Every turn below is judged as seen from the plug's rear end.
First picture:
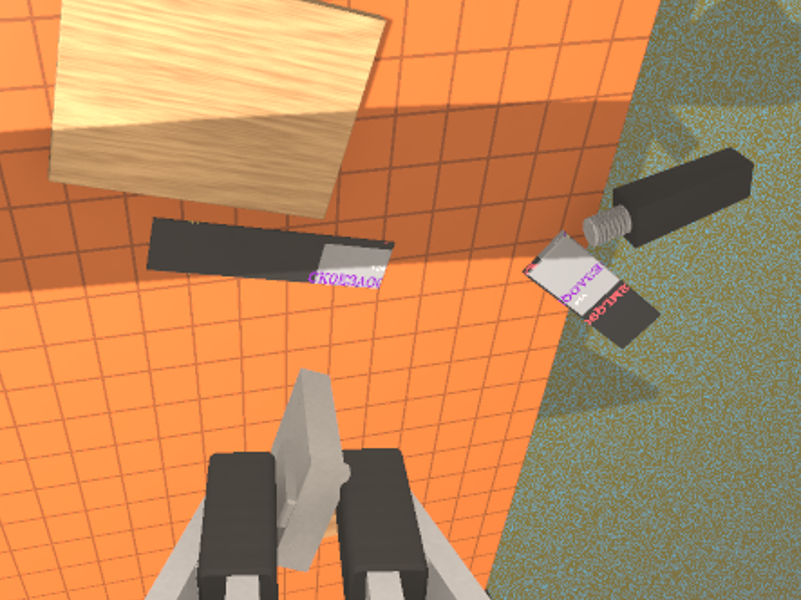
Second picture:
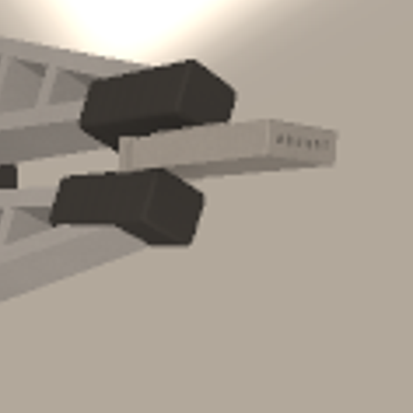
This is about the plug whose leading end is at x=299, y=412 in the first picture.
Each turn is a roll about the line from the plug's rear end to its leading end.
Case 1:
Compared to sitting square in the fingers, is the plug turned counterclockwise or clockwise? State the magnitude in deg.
Clockwise, 19 deg
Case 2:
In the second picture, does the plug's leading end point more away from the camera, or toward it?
Toward
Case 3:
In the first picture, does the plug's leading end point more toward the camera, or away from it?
Away
